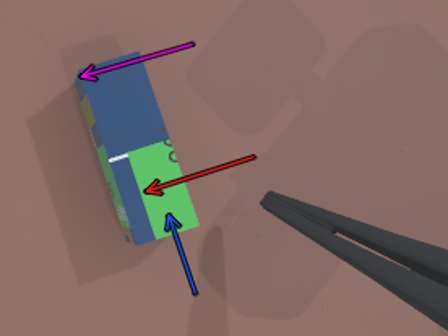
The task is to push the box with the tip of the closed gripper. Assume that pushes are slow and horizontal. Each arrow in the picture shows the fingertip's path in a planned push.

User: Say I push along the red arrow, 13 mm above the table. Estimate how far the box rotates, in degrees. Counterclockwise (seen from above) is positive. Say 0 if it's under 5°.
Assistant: -20
